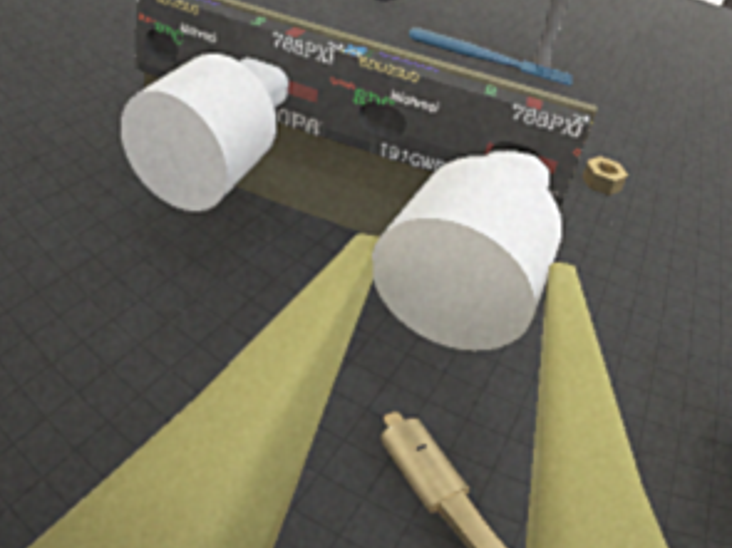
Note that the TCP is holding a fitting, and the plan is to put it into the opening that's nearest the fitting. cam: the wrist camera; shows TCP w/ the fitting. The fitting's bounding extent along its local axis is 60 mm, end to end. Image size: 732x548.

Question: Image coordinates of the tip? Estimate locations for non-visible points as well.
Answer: (519, 167)
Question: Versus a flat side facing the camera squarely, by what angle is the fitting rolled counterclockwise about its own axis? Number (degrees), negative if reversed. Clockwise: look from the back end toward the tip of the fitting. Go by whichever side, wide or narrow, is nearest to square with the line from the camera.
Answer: 20
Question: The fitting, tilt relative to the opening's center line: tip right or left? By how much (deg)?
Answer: Right, 10°
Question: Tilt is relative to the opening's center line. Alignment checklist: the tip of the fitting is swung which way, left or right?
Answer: right
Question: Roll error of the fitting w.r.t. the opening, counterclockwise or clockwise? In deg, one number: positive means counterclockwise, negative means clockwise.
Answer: 10
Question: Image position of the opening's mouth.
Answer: (513, 159)
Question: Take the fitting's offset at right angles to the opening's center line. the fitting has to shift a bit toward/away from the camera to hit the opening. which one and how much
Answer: away, 4.7 mm
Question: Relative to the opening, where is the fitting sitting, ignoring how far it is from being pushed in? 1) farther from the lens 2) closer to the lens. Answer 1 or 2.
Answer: 2
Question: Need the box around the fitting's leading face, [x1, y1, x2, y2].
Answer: [496, 151, 542, 183]
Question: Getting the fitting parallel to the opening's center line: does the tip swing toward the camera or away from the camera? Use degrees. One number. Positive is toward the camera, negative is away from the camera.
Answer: 1
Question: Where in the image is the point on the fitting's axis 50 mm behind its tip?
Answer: (465, 262)
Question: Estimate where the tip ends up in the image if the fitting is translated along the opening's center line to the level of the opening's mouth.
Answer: (522, 147)
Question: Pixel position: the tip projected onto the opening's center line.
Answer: (510, 179)
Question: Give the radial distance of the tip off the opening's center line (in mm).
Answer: 5.2 mm
